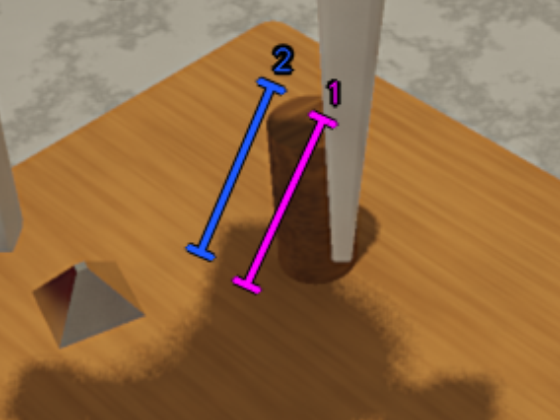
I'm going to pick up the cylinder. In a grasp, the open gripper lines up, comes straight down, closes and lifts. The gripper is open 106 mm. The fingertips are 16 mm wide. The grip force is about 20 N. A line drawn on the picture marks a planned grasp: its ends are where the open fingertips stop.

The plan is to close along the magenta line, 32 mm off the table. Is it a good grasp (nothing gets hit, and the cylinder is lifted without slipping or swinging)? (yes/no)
yes
